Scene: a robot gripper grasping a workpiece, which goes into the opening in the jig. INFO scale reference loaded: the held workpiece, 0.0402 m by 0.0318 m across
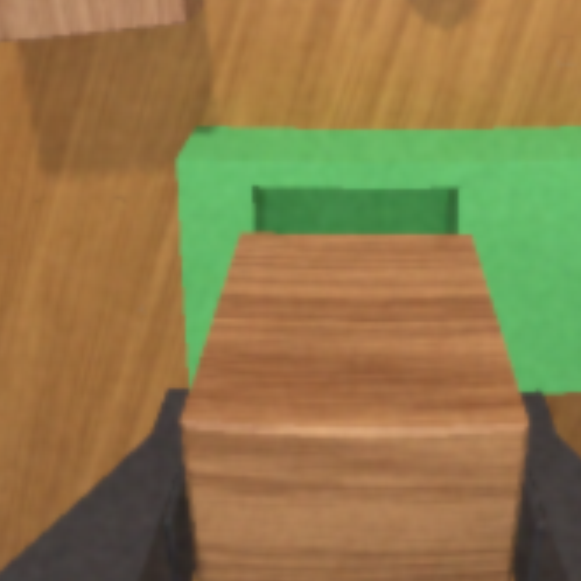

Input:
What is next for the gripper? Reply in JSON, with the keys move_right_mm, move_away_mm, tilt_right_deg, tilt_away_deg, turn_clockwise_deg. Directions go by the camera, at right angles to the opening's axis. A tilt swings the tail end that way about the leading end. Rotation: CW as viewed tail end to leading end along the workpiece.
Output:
{"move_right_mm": 0.0, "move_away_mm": 0.1, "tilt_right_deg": 0, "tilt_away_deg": 0, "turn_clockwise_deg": 0}
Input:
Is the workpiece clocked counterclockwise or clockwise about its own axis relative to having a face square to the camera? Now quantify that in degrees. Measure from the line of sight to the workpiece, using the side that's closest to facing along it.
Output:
0 deg
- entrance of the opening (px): (355, 261)
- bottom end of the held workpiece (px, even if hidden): (355, 312)
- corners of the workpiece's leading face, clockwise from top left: (245, 234), (466, 236), (459, 380), (250, 378)
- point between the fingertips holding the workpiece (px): (354, 444)
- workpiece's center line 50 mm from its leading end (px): (354, 481)
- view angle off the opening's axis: 25 deg
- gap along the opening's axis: 22.5 mm
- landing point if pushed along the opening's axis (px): (355, 261)
